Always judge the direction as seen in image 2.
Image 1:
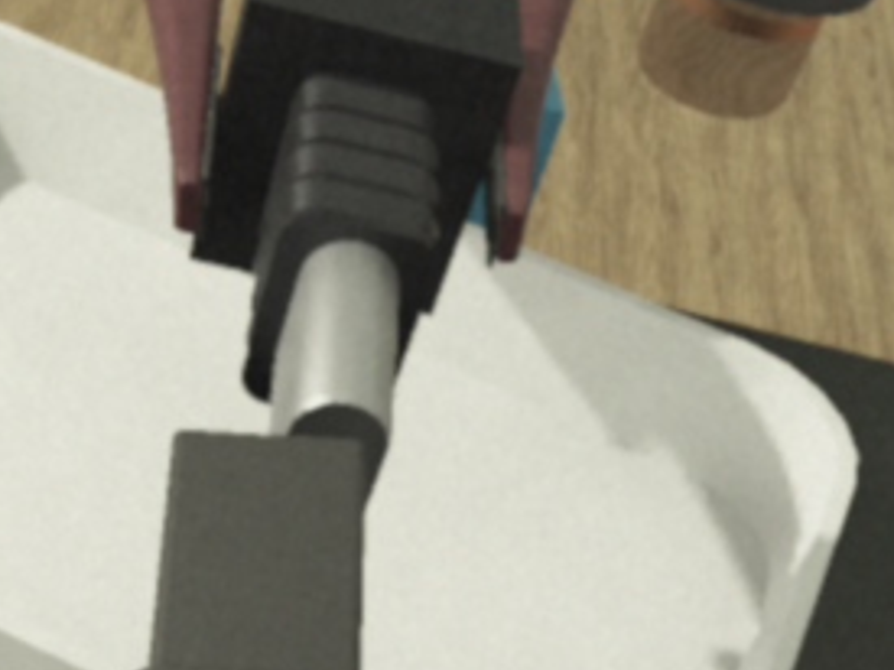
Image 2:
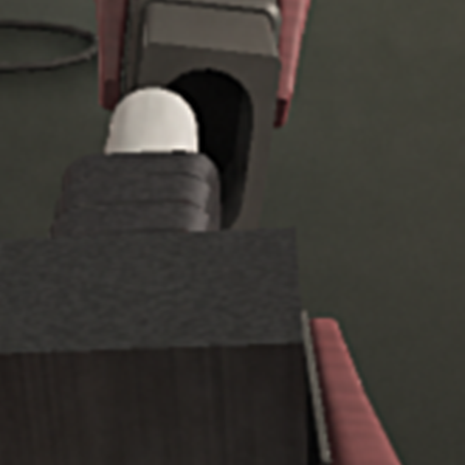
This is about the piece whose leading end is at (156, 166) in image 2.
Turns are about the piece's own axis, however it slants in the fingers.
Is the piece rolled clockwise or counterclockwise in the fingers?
counterclockwise
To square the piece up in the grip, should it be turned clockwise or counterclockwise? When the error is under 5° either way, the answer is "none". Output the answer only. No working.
clockwise
